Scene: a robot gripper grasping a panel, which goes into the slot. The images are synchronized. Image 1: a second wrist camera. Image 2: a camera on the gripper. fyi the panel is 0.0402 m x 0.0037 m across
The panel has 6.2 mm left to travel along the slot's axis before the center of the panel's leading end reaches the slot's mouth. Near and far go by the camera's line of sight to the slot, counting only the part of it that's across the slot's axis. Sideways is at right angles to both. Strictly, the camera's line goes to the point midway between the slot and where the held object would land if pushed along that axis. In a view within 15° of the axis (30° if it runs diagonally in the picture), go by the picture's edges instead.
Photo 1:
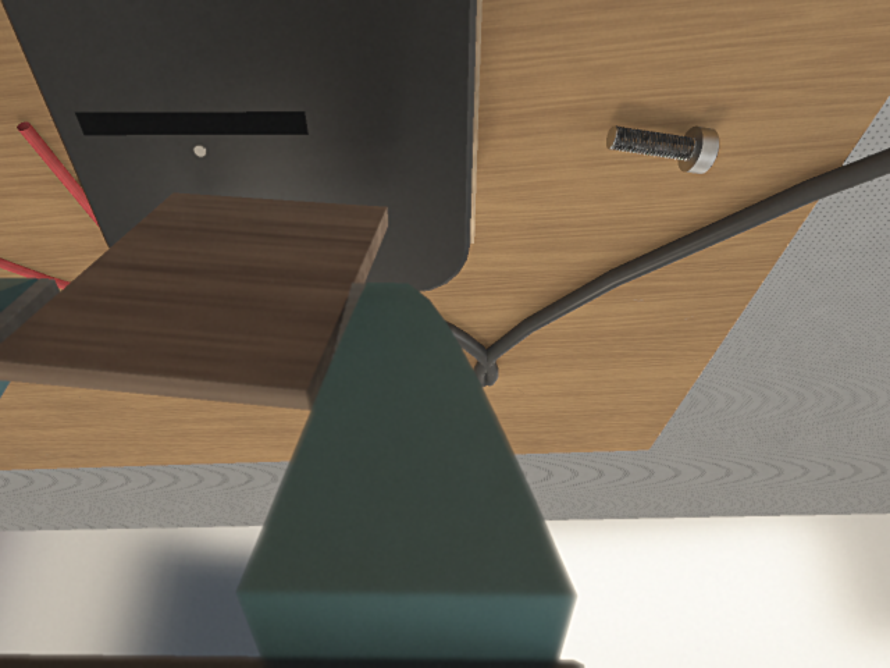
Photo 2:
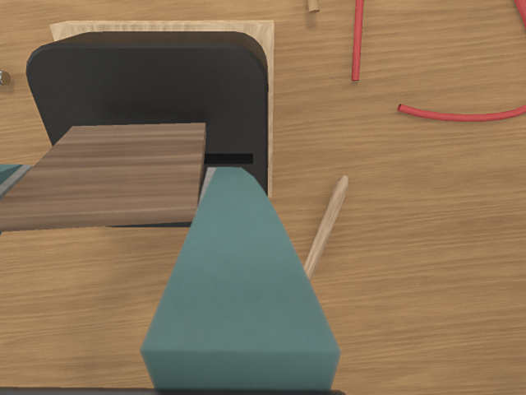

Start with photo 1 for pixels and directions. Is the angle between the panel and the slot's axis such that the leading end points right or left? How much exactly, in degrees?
7° right
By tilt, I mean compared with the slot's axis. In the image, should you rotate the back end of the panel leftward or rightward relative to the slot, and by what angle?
Rightward, 7°
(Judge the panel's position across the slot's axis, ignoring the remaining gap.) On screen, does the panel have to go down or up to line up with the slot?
Up
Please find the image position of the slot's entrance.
[192, 123]
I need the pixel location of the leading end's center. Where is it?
[280, 208]
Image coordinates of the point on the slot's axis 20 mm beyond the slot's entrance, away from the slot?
[146, 168]
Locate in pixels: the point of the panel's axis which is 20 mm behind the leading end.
[236, 265]
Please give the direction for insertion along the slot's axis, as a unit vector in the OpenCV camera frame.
[0.00, -0.63, 0.78]
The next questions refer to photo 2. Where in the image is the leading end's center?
[141, 129]
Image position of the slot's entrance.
[195, 158]
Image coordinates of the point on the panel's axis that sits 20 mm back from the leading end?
[126, 158]
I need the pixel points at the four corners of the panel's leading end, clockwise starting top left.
[72, 126], [205, 122], [206, 133], [76, 137]
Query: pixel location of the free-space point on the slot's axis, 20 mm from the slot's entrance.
[184, 188]
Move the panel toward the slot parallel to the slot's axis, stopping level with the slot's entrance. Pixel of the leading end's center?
[147, 122]
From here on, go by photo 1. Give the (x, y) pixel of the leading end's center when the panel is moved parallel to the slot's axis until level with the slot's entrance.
[288, 193]
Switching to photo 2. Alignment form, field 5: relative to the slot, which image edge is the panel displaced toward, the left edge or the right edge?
Left edge
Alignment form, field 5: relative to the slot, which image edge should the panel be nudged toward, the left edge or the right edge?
Right edge
